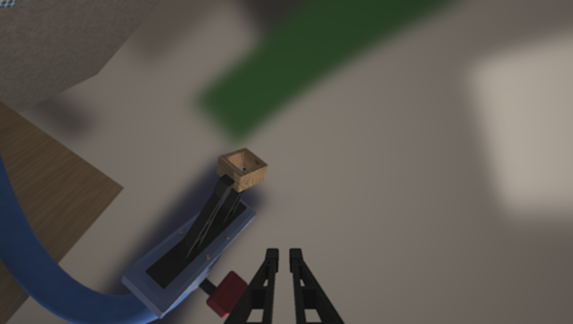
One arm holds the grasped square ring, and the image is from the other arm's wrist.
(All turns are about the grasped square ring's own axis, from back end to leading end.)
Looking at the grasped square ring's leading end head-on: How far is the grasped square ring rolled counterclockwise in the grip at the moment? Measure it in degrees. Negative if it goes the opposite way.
-15.2
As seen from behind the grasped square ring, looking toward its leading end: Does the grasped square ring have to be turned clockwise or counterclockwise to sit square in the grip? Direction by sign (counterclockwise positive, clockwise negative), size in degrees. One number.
-15.2
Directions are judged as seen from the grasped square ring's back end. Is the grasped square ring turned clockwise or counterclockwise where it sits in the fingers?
counterclockwise
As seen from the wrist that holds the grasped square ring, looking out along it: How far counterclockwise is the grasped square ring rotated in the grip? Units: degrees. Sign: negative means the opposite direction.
15.2
